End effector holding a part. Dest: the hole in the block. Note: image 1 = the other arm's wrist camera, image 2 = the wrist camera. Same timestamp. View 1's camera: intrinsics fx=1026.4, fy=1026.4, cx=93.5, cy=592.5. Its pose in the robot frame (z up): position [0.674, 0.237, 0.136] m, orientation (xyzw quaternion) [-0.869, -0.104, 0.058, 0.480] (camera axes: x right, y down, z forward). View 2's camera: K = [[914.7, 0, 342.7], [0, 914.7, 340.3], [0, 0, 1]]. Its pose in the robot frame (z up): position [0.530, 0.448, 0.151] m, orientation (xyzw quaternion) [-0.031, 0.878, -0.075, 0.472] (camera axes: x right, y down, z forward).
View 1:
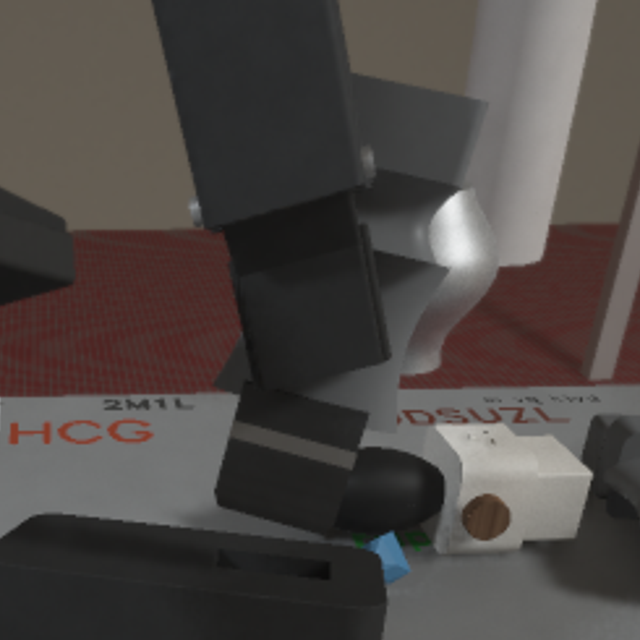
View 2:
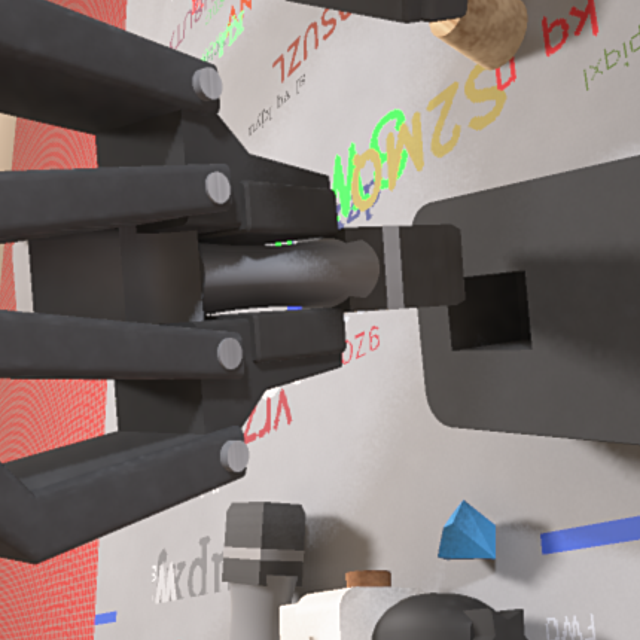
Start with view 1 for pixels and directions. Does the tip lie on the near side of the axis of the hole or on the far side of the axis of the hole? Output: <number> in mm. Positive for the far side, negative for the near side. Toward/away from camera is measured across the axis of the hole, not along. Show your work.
View 1: tip at [272, 512], hole at [271, 563]
View 2: tip at [435, 268], hole at [486, 312]
Let g be the gap along the axis, d the offset away from view 1's camera, and s the offset to the right in view 1
s ≈ -1.1 mm
In view 1 it looks 9.7 mm out along the axis: 0.97 g + 0.25 d = 9.7
In view 2 it looks -9.6 mm across the axis (down is positive): 1.0 d = -9.6
Solving: g = 12.5 mm, d = -9.6 mm
Answer: -9.6
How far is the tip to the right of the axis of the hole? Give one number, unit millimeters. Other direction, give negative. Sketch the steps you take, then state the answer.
Tip at [272, 512], hole at [271, 563]
Gap along the axis ≈ 12.5 mm
Pushed straight in, it lands at [265, 575]
Its miss has a component of 5.4 px left
Scale that way ≈ 5.07 px/mm
Offset = 5.4 / 5.07 = 1.1 mm
Answer: -1.1
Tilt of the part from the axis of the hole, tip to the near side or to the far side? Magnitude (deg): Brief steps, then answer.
If it were straight, the part would be seen about 78° from end-on
It's seen about 76° from end-on
Its back end leans 78 - 76 = 2° to the near side, so its tip points to the far side
Answer: Far side, 2°
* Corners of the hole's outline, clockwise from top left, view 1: [218, 548], [330, 561], [330, 580], [210, 566]
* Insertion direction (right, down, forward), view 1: [-0.06, 0.95, 0.29]
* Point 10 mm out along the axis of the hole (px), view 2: [448, 317]
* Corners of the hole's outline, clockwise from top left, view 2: [444, 278], [525, 269], [532, 350], [451, 350]
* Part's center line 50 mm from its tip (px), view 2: [177, 281]
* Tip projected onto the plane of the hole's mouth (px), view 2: [484, 264]
